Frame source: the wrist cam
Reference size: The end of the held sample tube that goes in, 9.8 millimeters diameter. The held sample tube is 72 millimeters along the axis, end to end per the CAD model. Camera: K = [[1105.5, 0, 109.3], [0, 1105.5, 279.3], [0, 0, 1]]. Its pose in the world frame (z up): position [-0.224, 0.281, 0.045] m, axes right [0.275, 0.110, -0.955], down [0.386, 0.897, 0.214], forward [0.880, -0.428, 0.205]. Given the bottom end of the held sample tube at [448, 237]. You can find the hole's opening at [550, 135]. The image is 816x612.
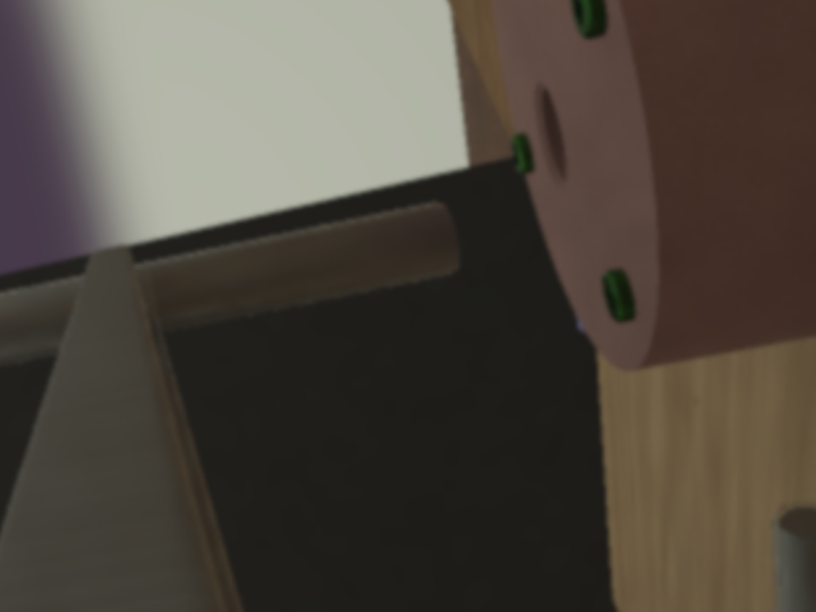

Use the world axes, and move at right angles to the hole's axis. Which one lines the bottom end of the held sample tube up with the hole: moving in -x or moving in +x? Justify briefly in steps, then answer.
Move down in the image ≈ -10.5 mm, along [0.44, 0.90, 0.00]
Move away from the camera ≈ 10.4 mm, along [0.90, -0.44, 0.00]
x: -10.5 × 0.44 + 10.4 × 0.9 = 4.7 mm
Answer: +x
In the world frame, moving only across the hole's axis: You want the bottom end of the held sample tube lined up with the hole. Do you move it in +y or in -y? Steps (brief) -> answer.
Move down in the image ≈ -10.5 mm, along [0.44, 0.90, 0.00]
Move away from the camera ≈ 10.4 mm, along [0.90, -0.44, 0.00]
y: -10.5 × 0.9 + 10.4 × -0.44 = -14.0 mm
Answer: -y
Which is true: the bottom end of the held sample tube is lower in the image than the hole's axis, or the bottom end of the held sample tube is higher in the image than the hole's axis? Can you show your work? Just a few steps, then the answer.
Leading end at [448, 237], hole at [550, 135]
Gap along the axis ≈ 17.3 mm
Pushed straight in, it lands at [583, 207]
Its miss has a component of 77.4 px down in the image
Scale that way ≈ 7.36 px/mm
Offset = 77.4 / 7.36 = 10.5 mm
Answer: lower
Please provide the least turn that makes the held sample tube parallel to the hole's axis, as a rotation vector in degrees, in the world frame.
[3, 8, 0]
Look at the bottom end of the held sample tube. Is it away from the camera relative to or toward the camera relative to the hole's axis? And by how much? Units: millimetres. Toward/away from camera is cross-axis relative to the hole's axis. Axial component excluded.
toward, 10.4 mm
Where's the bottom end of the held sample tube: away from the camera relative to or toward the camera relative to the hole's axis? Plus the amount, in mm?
toward, 10.4 mm
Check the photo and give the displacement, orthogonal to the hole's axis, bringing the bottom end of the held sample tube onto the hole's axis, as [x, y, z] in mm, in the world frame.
[4.7, -14.0, 0.0]
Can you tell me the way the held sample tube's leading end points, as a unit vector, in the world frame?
[0.14, -0.05, -0.99]
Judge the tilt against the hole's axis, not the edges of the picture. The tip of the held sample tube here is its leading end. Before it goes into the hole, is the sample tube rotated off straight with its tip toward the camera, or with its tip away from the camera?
It's rotated with its tip away from the camera.
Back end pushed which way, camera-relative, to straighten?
Away from the camera.
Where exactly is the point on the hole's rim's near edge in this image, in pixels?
[560, 131]
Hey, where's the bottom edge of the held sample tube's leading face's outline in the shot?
[455, 269]
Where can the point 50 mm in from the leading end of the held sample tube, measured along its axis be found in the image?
[85, 312]
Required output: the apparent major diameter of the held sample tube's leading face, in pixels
65 px
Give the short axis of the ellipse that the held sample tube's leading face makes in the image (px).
16 px
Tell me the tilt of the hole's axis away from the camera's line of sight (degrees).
79 deg
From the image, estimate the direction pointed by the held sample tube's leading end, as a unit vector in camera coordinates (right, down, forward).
[0.98, -0.20, -0.06]
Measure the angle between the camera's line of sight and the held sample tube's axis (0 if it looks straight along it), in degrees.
76 deg
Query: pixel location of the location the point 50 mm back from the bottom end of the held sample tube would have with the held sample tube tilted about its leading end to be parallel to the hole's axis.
[94, 314]
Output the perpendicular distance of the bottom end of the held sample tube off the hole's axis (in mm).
14.8 mm
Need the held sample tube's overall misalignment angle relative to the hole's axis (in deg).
9 deg
